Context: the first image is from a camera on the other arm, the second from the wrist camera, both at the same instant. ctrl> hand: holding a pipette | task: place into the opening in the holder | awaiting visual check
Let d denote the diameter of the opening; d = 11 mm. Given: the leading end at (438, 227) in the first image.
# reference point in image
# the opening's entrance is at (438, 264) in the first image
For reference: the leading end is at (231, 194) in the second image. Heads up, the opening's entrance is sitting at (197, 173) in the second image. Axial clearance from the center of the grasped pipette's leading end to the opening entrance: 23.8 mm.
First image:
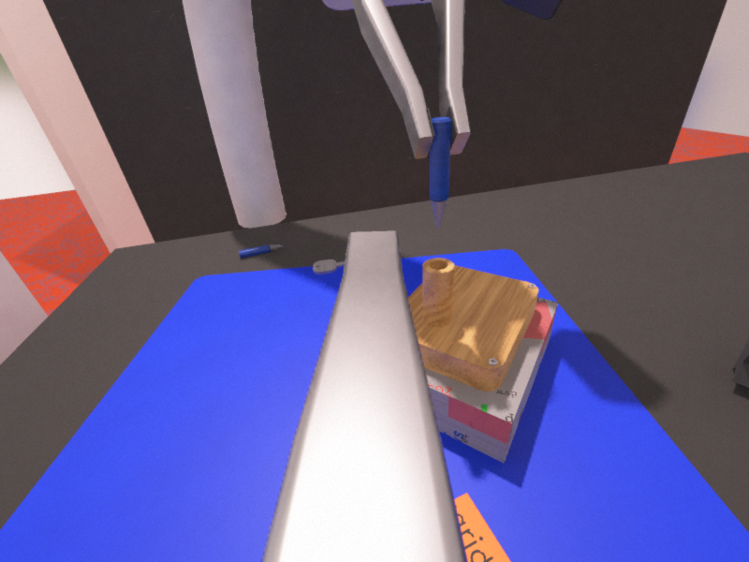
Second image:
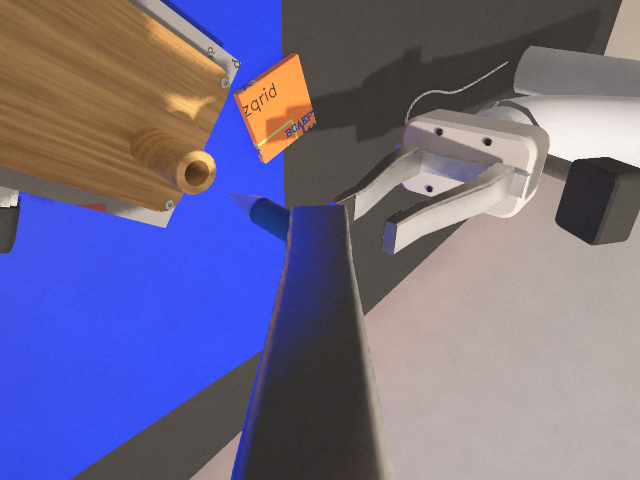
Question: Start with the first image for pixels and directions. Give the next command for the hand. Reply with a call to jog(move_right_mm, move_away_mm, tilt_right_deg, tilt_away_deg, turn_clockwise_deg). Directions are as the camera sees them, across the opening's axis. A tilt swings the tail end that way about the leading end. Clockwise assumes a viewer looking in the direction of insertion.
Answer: jog(0.3, 0.0, 0, 0, 0)
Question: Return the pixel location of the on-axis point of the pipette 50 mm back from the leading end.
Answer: (440, 130)
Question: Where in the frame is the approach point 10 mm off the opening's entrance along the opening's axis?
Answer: (438, 249)
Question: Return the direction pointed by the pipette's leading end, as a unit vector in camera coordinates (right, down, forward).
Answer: [0.08, 0.84, 0.54]
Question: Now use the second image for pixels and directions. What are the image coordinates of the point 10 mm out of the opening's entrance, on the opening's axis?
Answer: (210, 181)
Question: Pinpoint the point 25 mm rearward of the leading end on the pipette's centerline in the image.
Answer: (275, 219)
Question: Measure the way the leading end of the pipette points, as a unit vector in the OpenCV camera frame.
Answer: [-0.72, -0.40, 0.57]
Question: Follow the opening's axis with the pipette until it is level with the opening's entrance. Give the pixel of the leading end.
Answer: (197, 174)
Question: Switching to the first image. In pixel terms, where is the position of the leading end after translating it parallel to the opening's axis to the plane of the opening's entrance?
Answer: (437, 264)
